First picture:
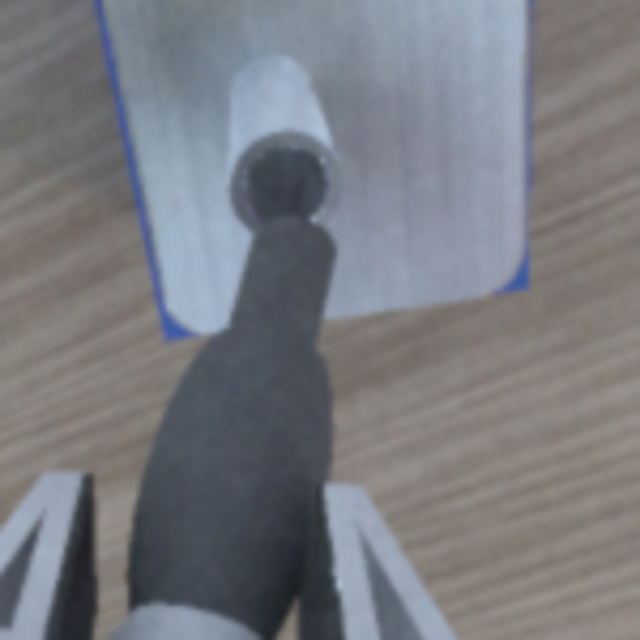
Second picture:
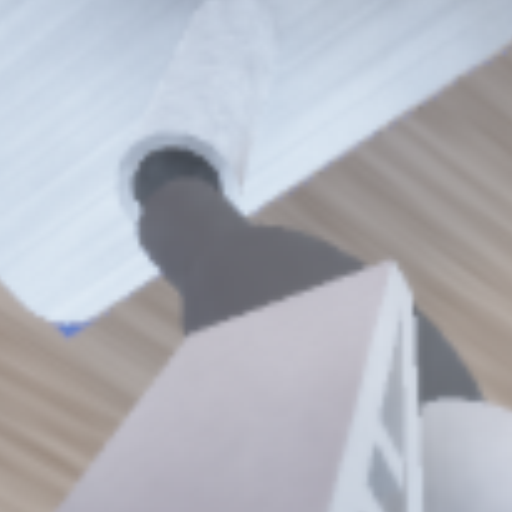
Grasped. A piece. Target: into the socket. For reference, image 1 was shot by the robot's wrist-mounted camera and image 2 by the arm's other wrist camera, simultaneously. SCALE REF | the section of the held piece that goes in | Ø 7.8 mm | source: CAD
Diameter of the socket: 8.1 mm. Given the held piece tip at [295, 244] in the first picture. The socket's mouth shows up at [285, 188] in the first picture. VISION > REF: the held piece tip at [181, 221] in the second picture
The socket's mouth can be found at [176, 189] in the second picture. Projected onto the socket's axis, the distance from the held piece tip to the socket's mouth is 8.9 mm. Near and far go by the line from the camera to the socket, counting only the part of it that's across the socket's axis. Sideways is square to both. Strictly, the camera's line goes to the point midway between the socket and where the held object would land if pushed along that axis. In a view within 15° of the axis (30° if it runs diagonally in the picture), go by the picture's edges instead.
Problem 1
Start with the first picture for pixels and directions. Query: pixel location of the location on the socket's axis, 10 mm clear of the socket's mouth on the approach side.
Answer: [291, 222]
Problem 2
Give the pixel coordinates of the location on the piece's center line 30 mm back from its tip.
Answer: [220, 544]
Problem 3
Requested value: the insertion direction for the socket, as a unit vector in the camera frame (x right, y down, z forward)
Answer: [0.06, -0.52, 0.85]
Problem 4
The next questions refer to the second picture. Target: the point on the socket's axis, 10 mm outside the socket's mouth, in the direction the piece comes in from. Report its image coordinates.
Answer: [155, 244]
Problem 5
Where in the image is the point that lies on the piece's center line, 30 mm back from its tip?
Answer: [361, 411]
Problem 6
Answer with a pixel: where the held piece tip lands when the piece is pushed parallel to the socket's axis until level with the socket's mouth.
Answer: [198, 174]
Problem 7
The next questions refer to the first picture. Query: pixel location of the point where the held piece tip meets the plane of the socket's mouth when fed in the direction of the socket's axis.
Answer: [289, 213]
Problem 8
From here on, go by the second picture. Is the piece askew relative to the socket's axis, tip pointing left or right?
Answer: left
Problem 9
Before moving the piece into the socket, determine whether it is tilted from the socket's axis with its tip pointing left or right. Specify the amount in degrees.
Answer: left, 28°
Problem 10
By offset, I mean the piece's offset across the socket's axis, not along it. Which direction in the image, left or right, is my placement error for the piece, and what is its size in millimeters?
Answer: Right, 1.3 mm
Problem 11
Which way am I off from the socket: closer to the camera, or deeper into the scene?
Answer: Closer to the camera.
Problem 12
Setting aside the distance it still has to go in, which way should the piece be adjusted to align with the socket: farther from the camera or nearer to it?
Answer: Farther
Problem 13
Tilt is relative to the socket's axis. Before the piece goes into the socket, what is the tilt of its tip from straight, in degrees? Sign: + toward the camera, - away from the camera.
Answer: -15°
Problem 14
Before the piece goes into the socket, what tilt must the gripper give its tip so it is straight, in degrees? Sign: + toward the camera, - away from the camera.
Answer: +15°
